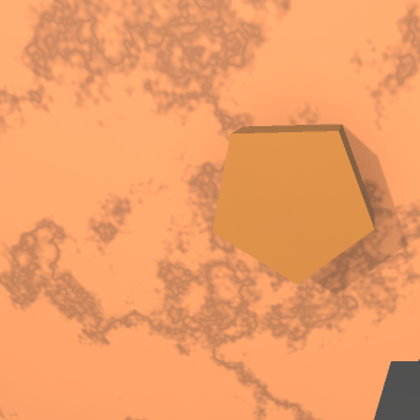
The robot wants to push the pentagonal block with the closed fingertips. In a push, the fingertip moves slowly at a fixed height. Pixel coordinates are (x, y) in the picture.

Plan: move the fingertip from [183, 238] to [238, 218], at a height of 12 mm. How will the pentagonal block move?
It slides along with almost no turn.
